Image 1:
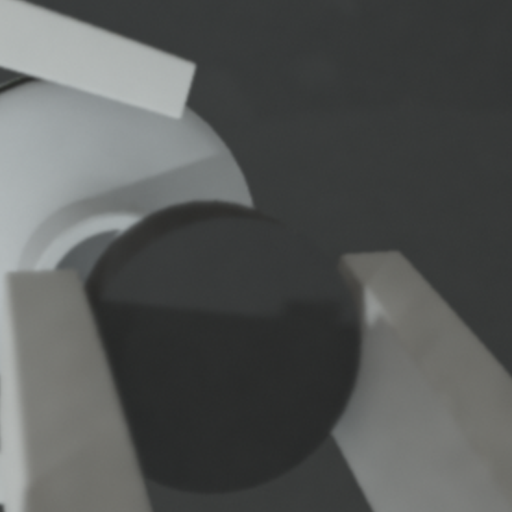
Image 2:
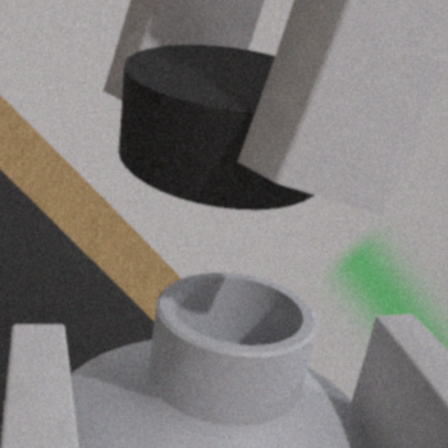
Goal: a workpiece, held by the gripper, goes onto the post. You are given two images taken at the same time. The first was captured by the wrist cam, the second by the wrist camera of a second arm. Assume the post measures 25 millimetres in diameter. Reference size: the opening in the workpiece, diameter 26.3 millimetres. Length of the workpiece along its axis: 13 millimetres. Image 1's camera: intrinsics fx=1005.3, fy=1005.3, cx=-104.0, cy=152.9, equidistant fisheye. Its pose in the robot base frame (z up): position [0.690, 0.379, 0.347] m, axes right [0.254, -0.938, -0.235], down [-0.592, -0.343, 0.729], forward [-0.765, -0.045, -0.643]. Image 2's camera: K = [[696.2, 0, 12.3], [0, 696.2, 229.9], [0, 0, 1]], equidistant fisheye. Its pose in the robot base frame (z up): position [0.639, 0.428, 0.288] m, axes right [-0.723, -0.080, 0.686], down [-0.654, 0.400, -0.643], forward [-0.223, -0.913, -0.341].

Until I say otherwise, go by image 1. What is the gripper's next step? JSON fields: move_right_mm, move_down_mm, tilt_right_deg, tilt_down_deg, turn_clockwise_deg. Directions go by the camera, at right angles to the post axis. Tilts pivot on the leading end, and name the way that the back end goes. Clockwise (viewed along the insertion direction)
{"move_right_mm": -5.2, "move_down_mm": 2.8, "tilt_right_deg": 6, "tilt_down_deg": 2, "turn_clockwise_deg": 0}
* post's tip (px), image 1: (117, 303)
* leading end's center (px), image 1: (202, 328)
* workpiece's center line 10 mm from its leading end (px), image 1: (220, 353)
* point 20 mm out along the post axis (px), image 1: (154, 348)
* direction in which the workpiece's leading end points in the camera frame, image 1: [0.11, -0.09, 0.99]
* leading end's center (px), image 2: (221, 161)
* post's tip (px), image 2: (237, 308)
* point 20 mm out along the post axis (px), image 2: (256, 183)
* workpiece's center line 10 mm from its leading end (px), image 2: (230, 94)
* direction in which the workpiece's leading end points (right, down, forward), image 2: [0.00, 0.86, 0.50]
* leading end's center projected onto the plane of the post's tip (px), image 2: (205, 295)
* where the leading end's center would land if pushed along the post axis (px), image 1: (155, 282)
